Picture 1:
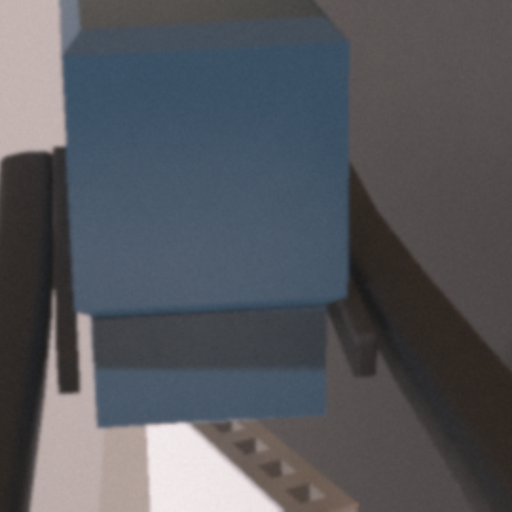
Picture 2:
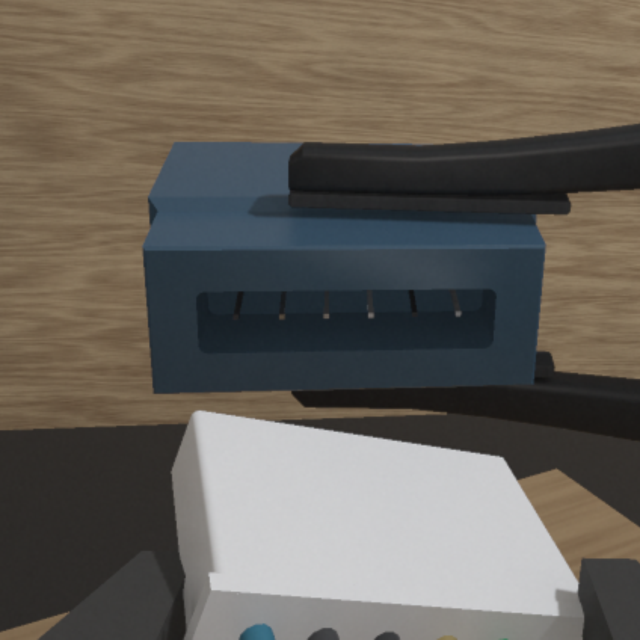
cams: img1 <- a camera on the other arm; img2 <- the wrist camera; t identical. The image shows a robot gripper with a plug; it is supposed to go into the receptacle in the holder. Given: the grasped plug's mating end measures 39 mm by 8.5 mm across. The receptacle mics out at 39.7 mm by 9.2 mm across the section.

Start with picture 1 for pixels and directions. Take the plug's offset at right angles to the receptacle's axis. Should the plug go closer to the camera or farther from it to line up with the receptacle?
Closer

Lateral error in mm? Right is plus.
6.7 mm

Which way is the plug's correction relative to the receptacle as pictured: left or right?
Left

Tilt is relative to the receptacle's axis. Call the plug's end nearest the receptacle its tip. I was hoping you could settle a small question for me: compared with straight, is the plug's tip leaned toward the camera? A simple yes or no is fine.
No

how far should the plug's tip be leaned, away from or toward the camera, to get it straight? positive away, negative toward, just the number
-11.7°
